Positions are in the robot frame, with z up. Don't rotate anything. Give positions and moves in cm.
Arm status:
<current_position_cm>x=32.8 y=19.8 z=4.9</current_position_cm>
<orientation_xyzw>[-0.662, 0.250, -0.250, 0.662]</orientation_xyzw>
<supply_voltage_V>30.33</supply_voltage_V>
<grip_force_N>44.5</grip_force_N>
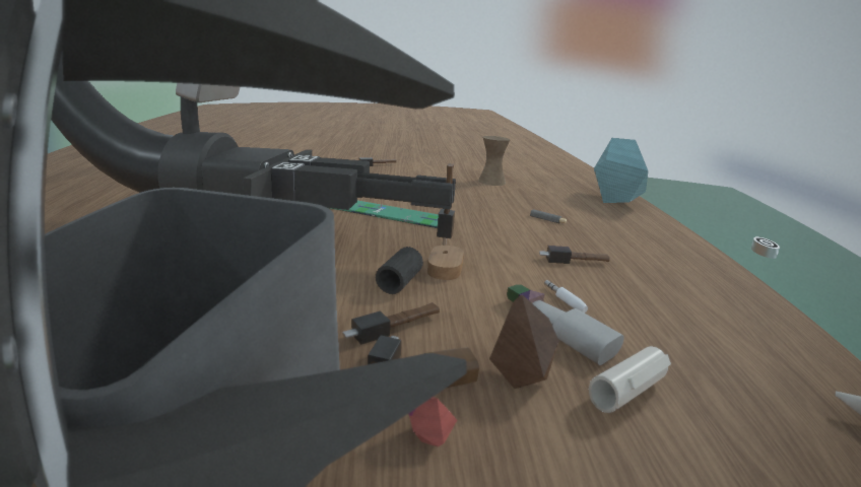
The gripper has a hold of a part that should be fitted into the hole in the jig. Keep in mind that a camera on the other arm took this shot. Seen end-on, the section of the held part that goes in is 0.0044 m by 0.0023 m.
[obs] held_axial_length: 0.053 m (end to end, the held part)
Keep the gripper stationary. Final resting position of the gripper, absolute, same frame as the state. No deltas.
x=32.8 y=19.8 z=4.9
